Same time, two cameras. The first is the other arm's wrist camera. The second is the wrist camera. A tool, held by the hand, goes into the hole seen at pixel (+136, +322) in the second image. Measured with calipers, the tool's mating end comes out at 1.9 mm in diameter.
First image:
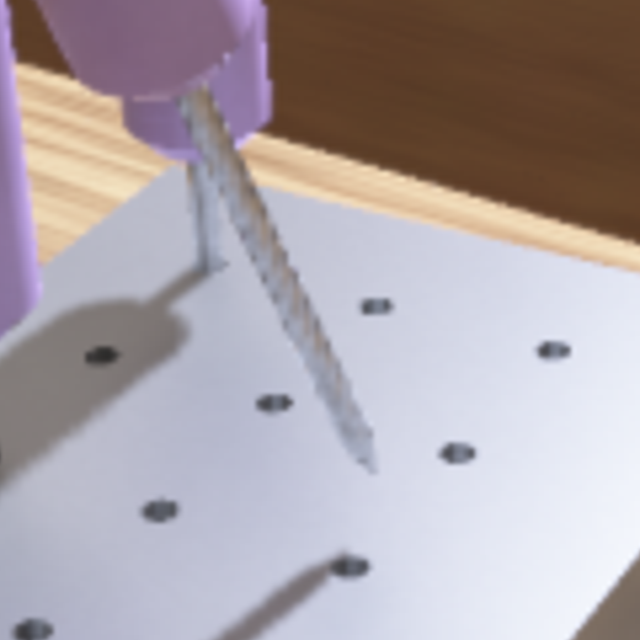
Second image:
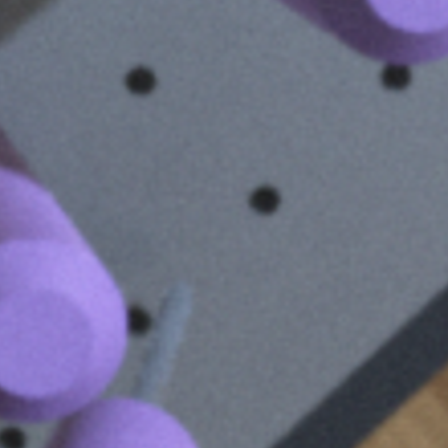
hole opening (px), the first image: (350,567)
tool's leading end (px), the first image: (373,473)
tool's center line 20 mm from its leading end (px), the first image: (251,219)
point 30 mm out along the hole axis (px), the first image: (320,89)
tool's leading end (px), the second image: (183,282)
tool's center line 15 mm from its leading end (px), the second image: (157,361)
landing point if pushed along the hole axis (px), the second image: (173,270)
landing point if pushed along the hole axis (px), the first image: (376,521)
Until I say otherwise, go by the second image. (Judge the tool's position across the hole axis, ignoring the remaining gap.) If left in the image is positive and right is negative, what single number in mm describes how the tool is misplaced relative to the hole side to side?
-2.5 mm
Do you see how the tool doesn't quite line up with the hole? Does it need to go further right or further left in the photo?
It needs to go further left.
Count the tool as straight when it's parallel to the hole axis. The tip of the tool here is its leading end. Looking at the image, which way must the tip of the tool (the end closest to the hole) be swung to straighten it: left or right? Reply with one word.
left
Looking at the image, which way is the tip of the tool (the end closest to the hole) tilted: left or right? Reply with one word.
right
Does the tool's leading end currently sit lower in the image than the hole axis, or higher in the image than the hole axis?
higher
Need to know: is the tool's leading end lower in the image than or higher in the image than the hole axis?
higher
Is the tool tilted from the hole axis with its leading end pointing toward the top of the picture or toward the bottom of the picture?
up
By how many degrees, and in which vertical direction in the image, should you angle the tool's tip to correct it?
6° down
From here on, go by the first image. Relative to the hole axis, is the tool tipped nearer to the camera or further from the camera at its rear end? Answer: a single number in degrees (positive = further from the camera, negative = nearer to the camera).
-10
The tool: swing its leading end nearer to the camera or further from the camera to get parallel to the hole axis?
nearer
